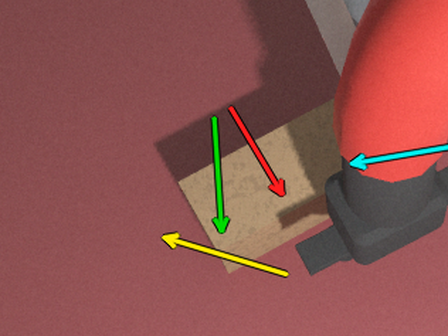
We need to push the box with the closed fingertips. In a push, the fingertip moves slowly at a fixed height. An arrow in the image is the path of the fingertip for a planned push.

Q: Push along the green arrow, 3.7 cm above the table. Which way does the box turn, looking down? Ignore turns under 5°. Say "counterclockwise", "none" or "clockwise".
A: counterclockwise
